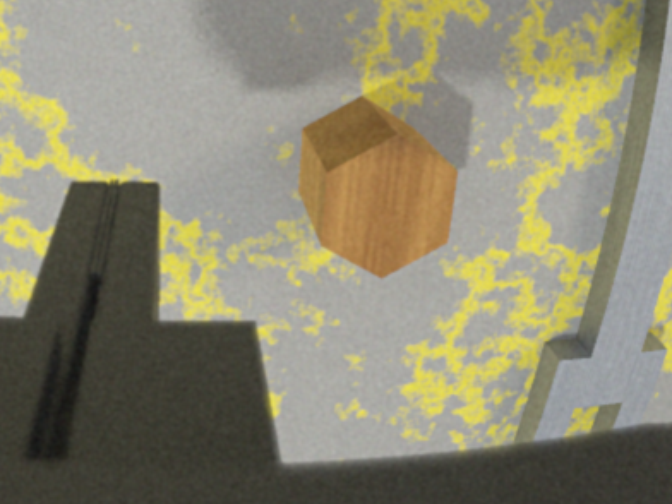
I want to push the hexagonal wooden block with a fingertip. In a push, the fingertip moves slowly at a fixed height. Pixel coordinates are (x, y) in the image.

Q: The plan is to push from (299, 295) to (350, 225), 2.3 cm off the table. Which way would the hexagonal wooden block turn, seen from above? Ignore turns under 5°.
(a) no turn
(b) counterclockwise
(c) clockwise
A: a
